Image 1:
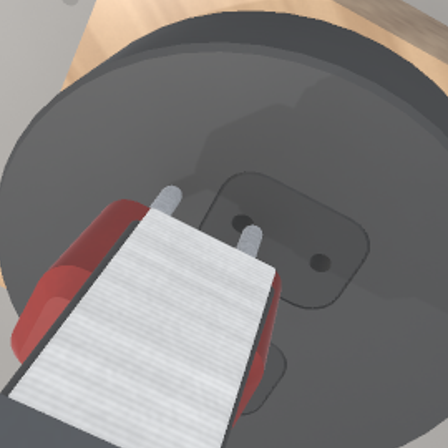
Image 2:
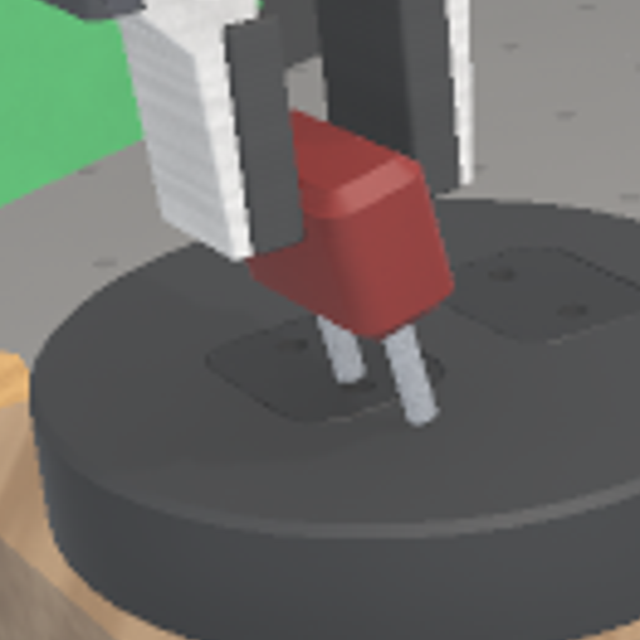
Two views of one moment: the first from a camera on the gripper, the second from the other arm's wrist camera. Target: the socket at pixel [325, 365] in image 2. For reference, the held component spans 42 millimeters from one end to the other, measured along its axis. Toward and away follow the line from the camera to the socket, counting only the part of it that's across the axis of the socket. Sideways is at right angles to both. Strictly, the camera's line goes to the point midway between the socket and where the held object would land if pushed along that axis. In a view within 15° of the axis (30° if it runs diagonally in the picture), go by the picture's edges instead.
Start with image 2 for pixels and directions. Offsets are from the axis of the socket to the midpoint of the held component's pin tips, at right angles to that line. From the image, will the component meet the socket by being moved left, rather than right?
Yes
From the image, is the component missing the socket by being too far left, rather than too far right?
No
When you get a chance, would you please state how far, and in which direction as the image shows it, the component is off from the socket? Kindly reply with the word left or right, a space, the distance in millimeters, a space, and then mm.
right 8.8 mm
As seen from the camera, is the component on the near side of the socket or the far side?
near
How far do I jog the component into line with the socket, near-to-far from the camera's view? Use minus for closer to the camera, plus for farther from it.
+13.6 mm
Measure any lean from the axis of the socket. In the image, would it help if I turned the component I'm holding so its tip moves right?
No
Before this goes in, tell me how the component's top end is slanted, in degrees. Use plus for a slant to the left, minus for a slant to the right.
+11°
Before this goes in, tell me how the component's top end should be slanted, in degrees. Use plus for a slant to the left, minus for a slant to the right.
-11°
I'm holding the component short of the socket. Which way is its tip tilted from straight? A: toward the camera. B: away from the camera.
B
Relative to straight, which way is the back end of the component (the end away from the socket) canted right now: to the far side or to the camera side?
Camera side
